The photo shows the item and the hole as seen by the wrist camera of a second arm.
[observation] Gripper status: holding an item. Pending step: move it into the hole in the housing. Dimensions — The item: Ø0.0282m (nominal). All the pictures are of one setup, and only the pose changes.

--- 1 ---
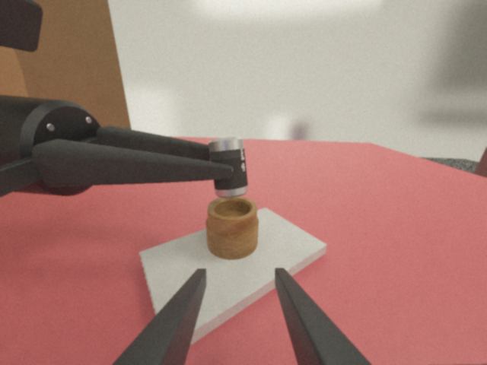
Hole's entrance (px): (232, 206)
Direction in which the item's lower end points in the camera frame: [0.11, 0.98, 0.16]

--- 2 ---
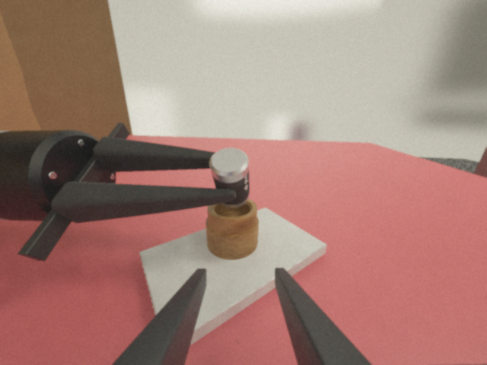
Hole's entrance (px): (232, 206)
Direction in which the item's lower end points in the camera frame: [0.05, 0.62, 0.78]

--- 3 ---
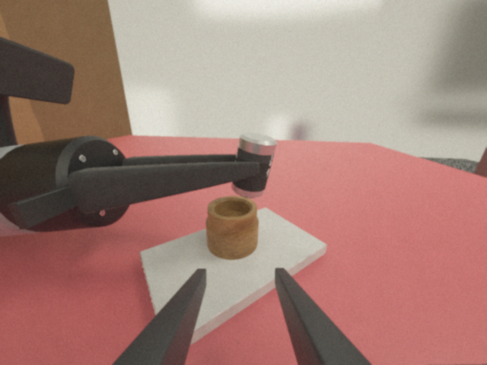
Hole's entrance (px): (232, 206)
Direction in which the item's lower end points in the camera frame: [-0.17, 0.89, 0.42]
